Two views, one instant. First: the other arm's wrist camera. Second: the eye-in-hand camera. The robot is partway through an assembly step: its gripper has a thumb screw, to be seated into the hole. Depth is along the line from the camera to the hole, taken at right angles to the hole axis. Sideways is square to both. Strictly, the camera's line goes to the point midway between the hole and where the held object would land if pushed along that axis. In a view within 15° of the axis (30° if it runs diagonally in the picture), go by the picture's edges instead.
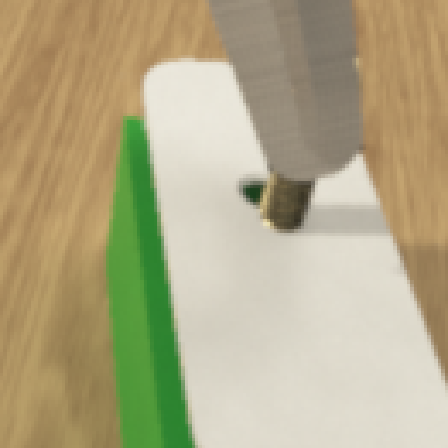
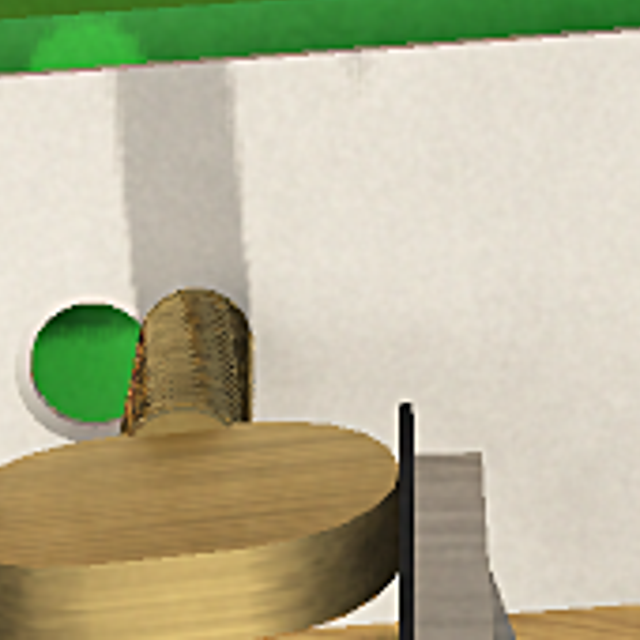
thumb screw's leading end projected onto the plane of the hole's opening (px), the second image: [196, 341]
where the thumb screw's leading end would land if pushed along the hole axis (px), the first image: [281, 218]
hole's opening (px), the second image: [90, 368]
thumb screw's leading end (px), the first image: [282, 217]
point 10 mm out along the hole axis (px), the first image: [275, 154]
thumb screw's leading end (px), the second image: [195, 343]
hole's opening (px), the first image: [266, 190]
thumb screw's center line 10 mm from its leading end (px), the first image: [291, 182]
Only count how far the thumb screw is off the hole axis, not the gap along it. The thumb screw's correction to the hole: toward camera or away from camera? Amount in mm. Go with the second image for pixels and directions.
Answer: Away from camera, 5.4 mm.
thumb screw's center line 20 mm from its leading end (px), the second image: [186, 431]
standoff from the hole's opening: 0.5 mm
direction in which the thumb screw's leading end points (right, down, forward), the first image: [-0.12, 0.74, 0.66]
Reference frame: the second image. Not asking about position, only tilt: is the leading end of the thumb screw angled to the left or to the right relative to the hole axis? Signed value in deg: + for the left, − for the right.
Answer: +4
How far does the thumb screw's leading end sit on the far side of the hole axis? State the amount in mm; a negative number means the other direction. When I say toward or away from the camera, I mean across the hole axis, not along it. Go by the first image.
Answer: -8.1
